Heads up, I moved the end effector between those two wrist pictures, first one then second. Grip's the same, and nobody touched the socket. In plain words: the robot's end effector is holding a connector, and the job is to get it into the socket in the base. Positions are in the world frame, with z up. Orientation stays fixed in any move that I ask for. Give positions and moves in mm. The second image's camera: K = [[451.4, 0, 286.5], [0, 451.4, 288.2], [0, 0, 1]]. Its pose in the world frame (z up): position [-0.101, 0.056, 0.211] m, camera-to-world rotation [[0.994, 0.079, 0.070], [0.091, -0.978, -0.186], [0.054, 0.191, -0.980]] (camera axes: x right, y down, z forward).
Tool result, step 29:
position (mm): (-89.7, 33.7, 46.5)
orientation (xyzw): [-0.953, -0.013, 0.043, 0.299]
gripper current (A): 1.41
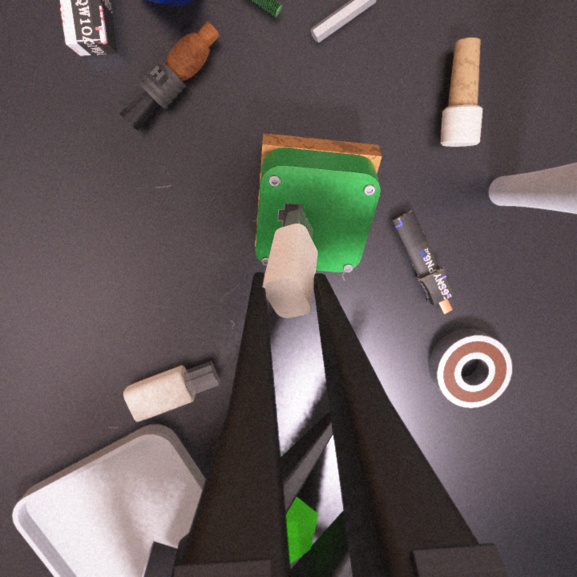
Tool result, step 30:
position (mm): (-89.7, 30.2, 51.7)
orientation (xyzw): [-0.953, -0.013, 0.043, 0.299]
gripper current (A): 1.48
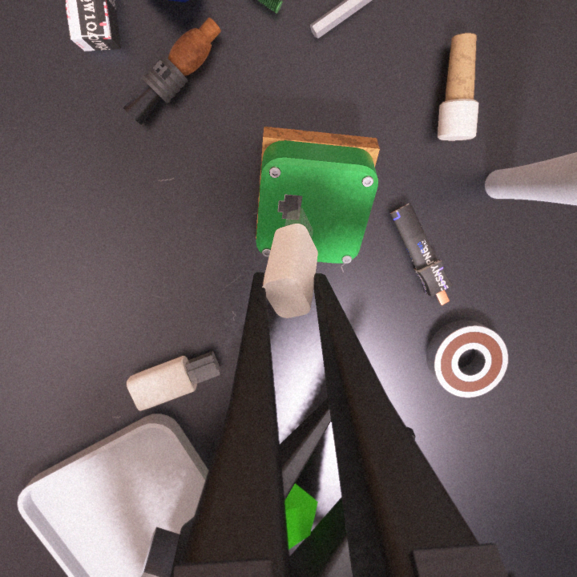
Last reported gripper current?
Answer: 1.48 A
